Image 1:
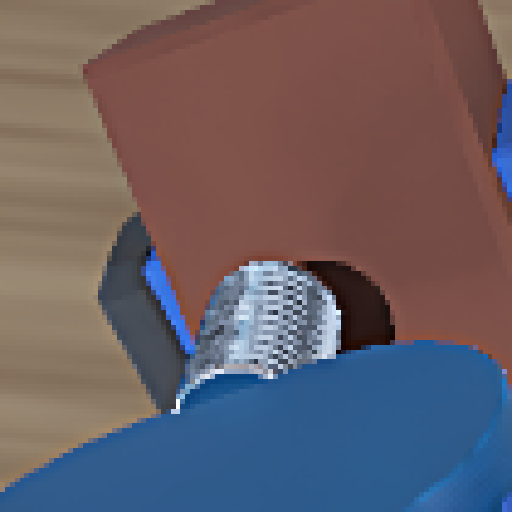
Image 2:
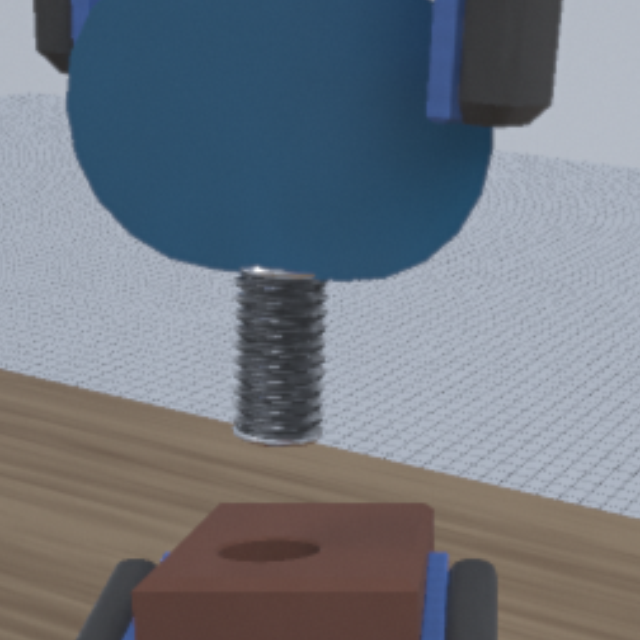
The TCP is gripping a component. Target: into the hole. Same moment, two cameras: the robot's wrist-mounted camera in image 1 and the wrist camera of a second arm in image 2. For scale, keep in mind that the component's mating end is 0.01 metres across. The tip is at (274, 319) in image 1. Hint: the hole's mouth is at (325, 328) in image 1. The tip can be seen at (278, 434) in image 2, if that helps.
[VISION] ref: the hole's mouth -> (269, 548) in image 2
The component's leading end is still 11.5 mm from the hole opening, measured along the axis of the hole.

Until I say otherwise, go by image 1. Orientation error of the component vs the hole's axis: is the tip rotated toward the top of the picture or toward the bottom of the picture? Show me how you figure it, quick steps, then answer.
Tip at (274, 319)
20 mm back along its center line: (238, 446)
If it were straight, that would be at (196, 415)
The difference has a component of 29.5 px toward the bottom of the picture
At about 14.39 px/mm, that's 29.5 / 14.39 = 2.1 mm
Its tail end leans asin(2.1 / 20) = 6° that way, so its tip points toward the top of the picture
Answer: Up
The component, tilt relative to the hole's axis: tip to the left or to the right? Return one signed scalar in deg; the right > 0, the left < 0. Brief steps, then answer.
Tip at (274, 319)
20 mm back along its center line: (238, 446)
If it were straight, that would be at (196, 415)
The difference has a component of 39.7 px to the right
At about 14.75 px/mm, that's 39.7 / 14.75 = 2.7 mm
Its tail end leans asin(2.7 / 20) = 8° that way, so its tip points to the left
Answer: -8
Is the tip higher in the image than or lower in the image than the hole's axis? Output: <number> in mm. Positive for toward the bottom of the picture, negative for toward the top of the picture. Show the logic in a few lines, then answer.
Tip at (274, 319), hole at (325, 328)
Gap along the axis ≈ 11.5 mm
Pushed straight in, it lands at (312, 273)
Its miss has a component of 55.0 px toward the top of the picture
Scale that way ≈ 12.41 px/mm
Offset = 55.0 / 12.41 = 4.4 mm
Answer: -4.4
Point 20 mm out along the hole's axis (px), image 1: (258, 418)
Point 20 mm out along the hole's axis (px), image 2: (260, 358)
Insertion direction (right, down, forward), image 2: [0.00, 0.96, 0.26]
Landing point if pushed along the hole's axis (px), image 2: (282, 538)
